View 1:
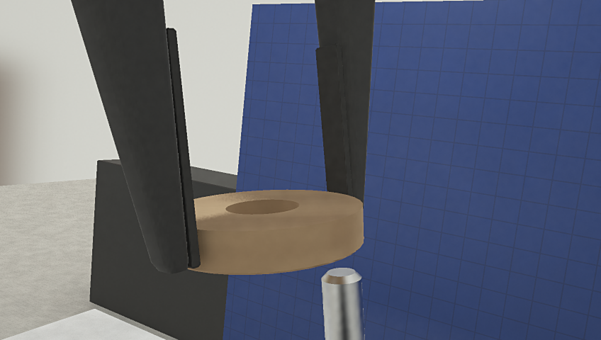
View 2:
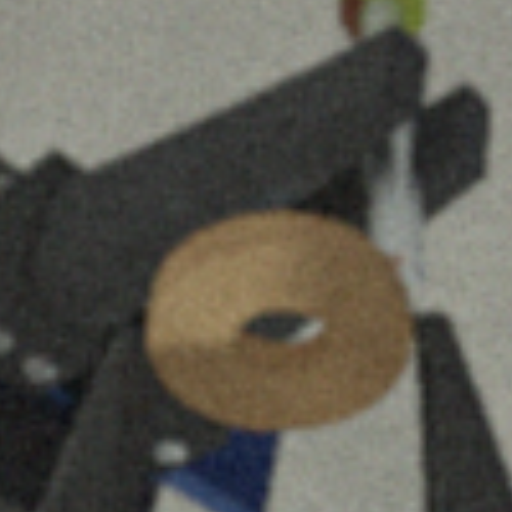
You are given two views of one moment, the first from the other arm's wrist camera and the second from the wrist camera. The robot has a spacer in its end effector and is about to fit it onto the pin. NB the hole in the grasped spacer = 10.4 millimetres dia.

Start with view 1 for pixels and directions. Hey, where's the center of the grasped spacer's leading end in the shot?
(264, 242)
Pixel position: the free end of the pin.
(341, 271)
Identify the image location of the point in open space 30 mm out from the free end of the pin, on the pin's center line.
(329, 79)
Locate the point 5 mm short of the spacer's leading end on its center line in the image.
(262, 208)
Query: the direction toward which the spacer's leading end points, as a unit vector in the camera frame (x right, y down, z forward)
[0.04, 0.99, 0.13]
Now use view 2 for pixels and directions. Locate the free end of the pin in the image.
(398, 280)
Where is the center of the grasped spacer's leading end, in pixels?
(281, 309)
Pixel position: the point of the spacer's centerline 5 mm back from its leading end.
(280, 342)
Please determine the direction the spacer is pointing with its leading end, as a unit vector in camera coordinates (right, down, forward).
[0.03, -0.68, 0.74]
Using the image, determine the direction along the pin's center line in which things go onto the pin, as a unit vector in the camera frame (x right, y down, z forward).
[0.03, -0.65, 0.76]
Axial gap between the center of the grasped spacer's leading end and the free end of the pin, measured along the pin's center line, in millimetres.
7.2 mm
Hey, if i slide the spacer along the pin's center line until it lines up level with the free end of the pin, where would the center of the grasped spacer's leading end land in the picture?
(282, 265)
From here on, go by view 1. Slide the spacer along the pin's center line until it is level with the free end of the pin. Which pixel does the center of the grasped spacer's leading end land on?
(268, 291)
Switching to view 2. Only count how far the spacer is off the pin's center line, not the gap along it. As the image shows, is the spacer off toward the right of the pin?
No
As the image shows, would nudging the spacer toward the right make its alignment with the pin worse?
No
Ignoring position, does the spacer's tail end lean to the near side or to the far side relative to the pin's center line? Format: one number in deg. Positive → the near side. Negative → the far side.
-2
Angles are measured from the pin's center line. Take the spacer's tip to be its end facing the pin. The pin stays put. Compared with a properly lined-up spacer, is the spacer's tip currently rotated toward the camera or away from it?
The tip is rotated 2° toward the camera.
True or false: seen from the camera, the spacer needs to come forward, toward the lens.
False
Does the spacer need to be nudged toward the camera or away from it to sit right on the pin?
Away from it
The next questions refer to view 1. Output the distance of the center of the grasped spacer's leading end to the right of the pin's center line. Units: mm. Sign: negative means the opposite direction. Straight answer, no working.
-11.1
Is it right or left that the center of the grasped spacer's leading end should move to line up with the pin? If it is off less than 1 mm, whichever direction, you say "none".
right
